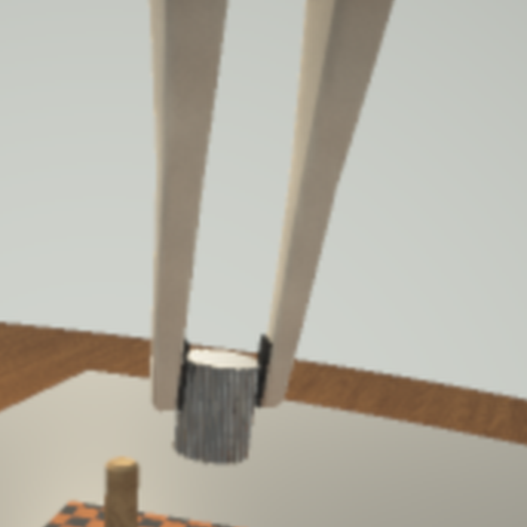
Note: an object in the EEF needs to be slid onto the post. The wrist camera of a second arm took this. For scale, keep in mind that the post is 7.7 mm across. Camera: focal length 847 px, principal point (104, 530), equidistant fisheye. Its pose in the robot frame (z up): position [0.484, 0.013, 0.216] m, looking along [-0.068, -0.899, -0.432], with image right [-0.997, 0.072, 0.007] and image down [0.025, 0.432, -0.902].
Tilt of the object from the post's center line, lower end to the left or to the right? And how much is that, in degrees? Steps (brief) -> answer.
Lower end at (210, 451)
20 mm back along its center line: (220, 368)
If it were straight, that would be at (215, 368)
The difference has a component of 5.2 px to the right
At about 4.45 px/mm, that's 5.2 / 4.45 = 1.2 mm
Its tail end leans asin(1.2 / 20) = 3° that way, so its lower end points to the left
So: Left, 3 deg

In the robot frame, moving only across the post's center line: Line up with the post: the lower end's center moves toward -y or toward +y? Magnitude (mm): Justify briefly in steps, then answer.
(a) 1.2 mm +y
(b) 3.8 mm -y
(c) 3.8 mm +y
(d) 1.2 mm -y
Move to the right ≈ -20.1 mm, along [-0.99, 0.15, 0.00]
Move away from the viewer ≈ -6.9 mm, along [-0.15, -0.99, 0.00]
y: -20.1 × 0.15 + -6.9 × -0.99 = 3.8 mm
So: c

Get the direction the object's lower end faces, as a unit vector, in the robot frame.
[0.06, 0.01, -1.00]

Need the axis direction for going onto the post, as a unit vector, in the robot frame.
[0.00, 0.00, -1.00]

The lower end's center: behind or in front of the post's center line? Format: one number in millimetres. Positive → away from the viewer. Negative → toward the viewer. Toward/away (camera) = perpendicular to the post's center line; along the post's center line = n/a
6.9

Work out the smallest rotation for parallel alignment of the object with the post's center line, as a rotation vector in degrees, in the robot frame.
[0, 3, 0]

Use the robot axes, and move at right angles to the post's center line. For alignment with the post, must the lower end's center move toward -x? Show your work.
Move to the right ≈ -20.1 mm, along [-0.99, 0.15, 0.00]
Move away from the viewer ≈ -6.9 mm, along [-0.15, -0.99, 0.00]
x: -20.1 × -0.99 + -6.9 × -0.15 = 20.9 mm
So: No

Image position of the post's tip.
(122, 461)

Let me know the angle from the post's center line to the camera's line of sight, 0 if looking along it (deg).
69 deg

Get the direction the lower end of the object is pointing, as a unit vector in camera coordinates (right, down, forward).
[-0.07, 0.91, 0.42]

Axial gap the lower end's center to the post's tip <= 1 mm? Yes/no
Yes

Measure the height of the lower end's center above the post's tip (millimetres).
0.7 mm

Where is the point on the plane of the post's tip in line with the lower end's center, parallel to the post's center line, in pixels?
(210, 454)
